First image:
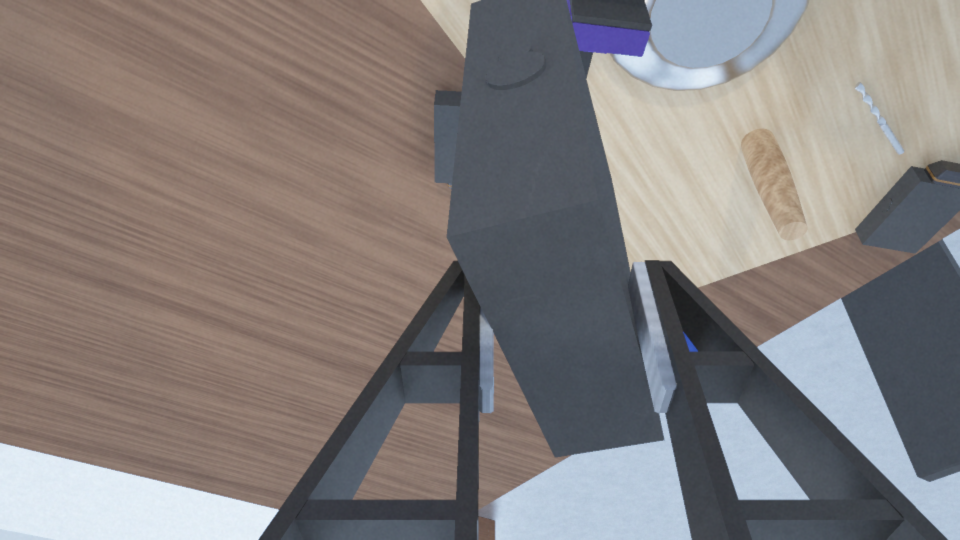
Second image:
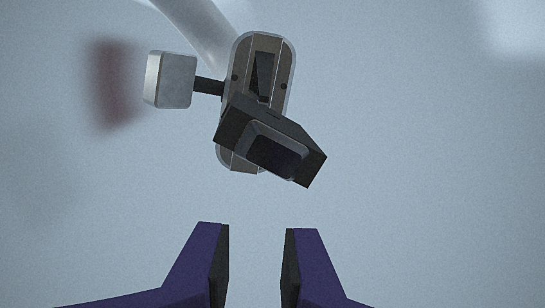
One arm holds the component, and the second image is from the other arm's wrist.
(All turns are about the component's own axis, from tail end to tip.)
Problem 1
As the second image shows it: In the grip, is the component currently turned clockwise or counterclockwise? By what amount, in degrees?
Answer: 19 degrees clockwise
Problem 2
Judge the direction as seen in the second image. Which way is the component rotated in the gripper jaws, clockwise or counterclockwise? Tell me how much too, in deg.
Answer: 19 degrees clockwise
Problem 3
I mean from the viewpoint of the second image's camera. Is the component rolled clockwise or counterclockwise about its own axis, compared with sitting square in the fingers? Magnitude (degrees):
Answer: 19 degrees clockwise
